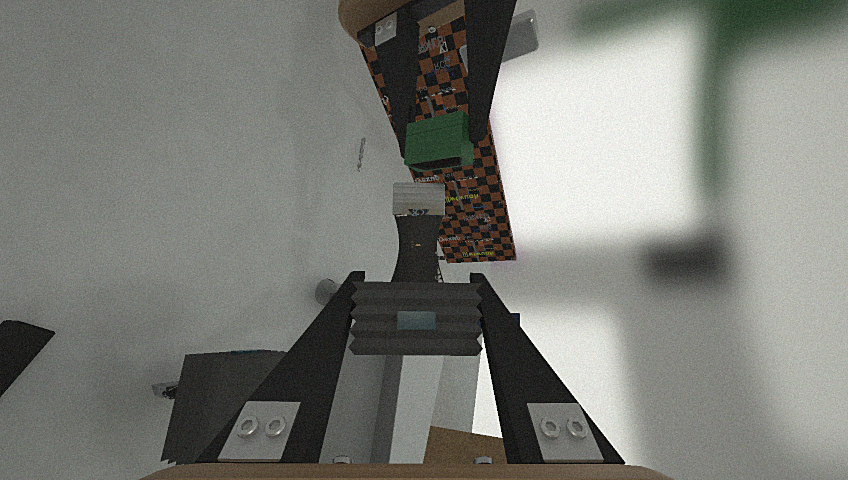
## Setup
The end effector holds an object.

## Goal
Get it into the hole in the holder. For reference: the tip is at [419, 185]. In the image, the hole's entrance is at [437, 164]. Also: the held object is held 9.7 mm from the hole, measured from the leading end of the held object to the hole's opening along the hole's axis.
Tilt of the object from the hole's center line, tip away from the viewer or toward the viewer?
Away
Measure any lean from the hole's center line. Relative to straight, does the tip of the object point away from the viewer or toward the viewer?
away
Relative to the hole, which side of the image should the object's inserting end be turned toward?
Right
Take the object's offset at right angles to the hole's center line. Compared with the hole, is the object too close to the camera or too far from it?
Too far
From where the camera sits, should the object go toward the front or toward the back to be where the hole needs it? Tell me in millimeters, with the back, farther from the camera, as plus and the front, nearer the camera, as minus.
-9 mm
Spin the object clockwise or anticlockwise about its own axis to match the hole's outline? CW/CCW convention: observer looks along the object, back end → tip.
Anticlockwise
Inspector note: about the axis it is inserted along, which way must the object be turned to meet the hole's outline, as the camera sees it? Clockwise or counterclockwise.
counterclockwise
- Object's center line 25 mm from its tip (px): [418, 228]
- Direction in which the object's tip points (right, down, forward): [0.01, -0.99, 0.17]
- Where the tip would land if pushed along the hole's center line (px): [420, 168]
